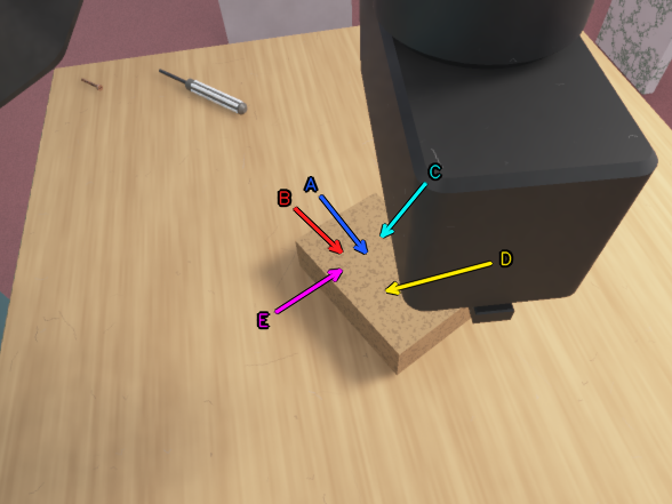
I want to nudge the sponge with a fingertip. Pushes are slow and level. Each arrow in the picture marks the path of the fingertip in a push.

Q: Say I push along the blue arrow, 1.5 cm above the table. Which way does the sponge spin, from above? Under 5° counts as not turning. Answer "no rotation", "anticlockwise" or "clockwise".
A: no rotation
